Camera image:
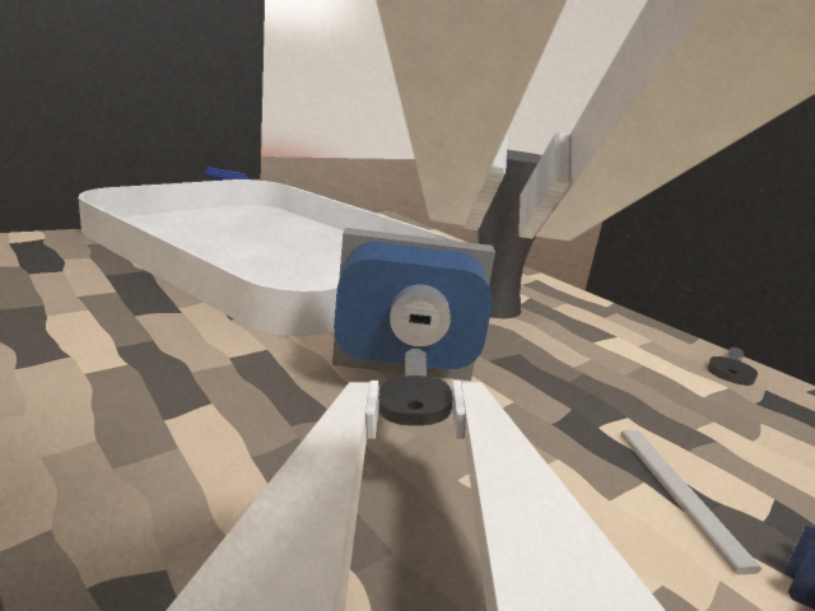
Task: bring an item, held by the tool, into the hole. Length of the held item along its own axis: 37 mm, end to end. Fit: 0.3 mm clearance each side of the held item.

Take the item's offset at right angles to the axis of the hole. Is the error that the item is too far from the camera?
Yes

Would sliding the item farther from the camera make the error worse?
Yes

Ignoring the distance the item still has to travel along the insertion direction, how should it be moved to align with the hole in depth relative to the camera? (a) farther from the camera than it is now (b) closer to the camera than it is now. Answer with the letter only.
b

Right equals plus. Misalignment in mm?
-1.6 mm

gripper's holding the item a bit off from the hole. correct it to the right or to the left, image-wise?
to the right

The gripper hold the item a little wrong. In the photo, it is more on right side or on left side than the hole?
Left side

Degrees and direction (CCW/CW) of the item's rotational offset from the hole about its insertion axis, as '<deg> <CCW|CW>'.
7 CCW

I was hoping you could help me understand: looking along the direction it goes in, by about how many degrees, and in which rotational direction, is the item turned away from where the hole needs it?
7° counterclockwise
